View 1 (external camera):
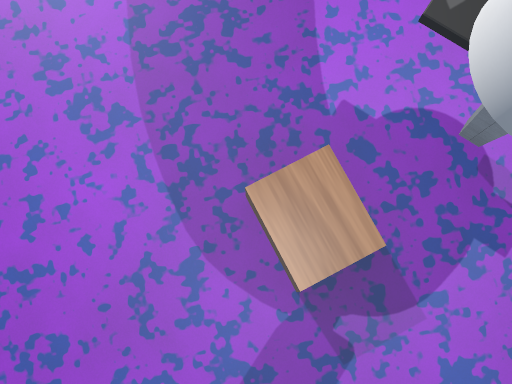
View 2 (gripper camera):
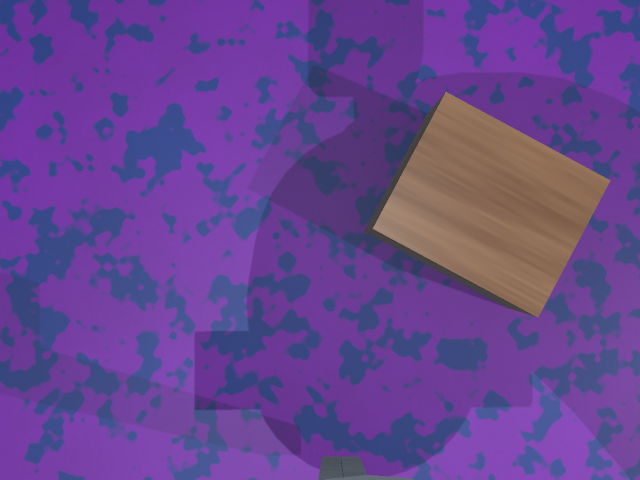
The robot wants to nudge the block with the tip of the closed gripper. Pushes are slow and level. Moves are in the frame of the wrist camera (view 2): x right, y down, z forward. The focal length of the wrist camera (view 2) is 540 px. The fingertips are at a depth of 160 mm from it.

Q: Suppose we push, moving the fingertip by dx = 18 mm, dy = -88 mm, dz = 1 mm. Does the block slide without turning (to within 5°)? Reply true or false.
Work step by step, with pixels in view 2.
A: The push goes from (340, 470) to (401, 171).
In view 2, it goes mostly up.
The center of mass is at (478, 207).
The push's line passes left of the center of mass.
Pushing up, left of the center of mass, turns it clockwise.
Answer: false

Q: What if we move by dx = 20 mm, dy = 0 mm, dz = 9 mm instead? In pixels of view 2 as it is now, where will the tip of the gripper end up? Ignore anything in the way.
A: (403, 457)
